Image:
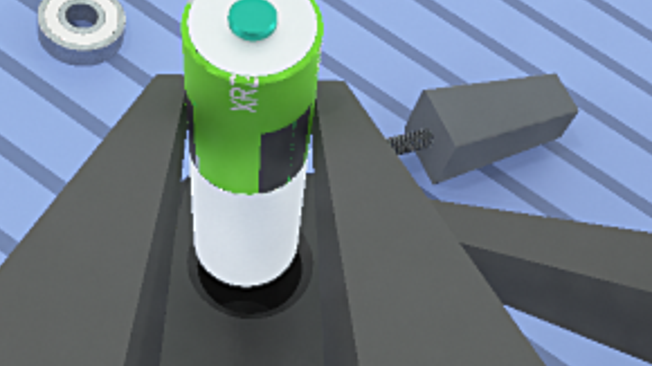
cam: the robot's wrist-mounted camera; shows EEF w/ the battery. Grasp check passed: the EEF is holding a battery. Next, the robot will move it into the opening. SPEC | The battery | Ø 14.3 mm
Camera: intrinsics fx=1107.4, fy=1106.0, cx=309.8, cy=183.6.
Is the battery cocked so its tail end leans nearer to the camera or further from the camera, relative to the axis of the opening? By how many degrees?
3° nearer
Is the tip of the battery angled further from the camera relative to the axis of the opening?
yes
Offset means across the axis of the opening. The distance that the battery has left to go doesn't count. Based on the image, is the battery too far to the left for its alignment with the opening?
Yes
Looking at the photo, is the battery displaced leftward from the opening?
Yes
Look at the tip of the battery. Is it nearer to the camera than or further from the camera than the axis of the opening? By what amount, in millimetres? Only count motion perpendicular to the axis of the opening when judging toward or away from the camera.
1.6 mm nearer
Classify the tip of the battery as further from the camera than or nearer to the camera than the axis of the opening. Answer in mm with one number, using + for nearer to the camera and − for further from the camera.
1.6
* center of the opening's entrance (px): (250, 261)
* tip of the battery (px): (246, 239)
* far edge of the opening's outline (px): (254, 216)
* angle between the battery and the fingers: 57°
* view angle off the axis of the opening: 28°
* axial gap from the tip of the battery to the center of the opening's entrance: 9.3 mm
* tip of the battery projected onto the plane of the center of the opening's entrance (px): (243, 270)
